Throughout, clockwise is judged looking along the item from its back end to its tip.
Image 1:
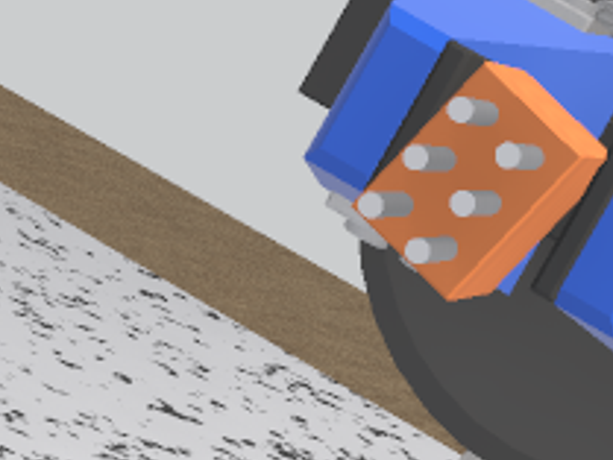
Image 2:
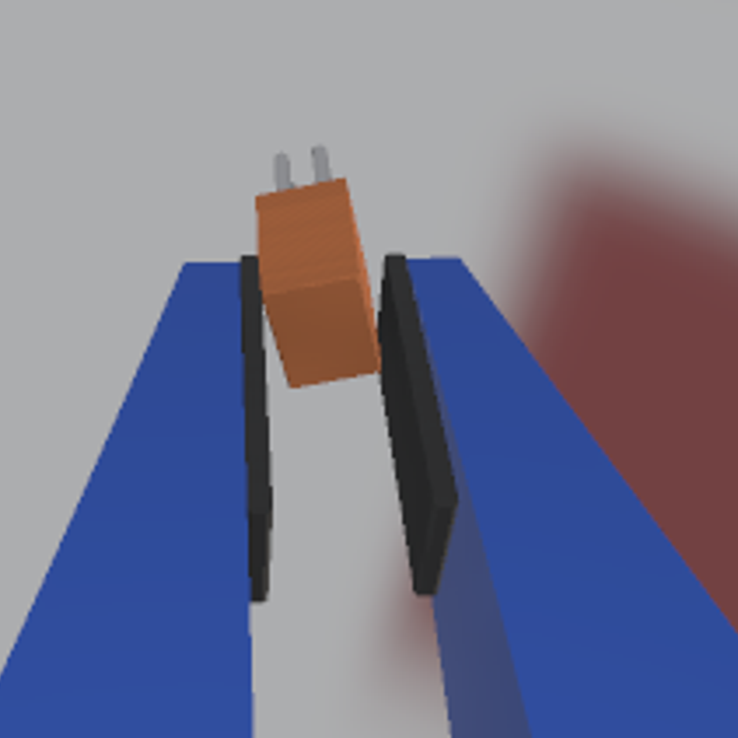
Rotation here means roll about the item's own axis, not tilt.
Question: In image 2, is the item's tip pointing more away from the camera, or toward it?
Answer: Away
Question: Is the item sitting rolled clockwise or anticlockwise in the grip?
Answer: Anticlockwise
